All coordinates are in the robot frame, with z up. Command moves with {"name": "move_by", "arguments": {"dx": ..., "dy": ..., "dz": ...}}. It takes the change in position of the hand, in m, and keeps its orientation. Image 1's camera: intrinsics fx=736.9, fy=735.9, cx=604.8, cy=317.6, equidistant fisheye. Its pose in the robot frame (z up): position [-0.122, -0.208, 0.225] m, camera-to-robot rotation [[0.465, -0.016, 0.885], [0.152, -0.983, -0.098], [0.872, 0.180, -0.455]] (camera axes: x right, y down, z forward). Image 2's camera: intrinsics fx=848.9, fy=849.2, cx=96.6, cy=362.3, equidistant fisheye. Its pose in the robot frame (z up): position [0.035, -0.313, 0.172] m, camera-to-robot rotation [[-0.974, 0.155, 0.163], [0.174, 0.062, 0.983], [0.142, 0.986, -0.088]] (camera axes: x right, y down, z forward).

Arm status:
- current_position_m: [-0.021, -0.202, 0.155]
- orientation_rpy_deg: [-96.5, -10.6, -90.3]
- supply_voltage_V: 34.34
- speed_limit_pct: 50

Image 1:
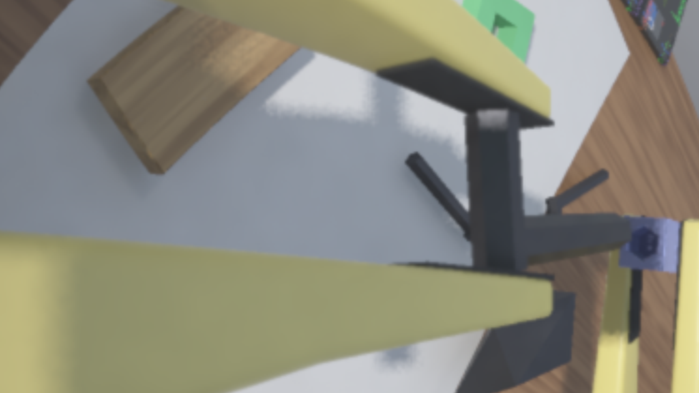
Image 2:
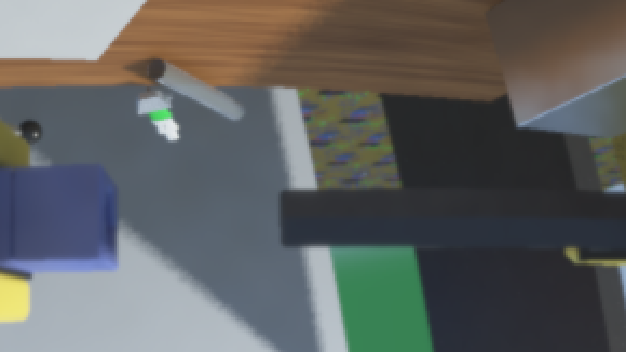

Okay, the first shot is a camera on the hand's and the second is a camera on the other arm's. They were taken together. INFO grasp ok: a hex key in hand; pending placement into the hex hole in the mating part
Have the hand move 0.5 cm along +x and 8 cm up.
{"name": "move_by", "arguments": {"dx": 0.005, "dy": 0.000, "dz": 0.080}}

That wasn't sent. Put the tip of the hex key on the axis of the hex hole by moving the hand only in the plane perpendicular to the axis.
{"name": "move_by", "arguments": {"dx": 0.000, "dy": -0.002, "dz": 0.000}}
